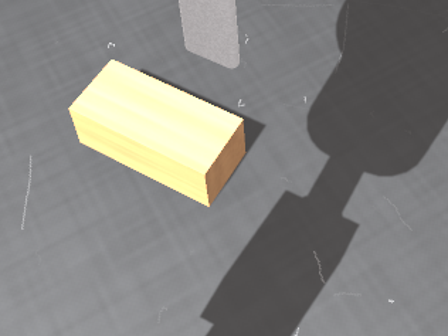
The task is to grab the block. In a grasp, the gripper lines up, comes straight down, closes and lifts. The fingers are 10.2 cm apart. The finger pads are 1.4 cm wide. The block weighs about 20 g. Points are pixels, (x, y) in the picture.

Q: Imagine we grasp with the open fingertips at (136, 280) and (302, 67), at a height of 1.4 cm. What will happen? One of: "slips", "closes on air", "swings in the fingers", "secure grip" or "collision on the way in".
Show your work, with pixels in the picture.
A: Way in: clear.
The fingers overlap it by 0.8 cm from their tips.
Width at the pads: 2.5 cm
Once gripped, the pads press on it head-on.
Weight: about 20 g
Center of mass: (159, 131), 2.8 cm horizontally from the middle of where it's gripped
The pads can hold that.
Answer: secure grip
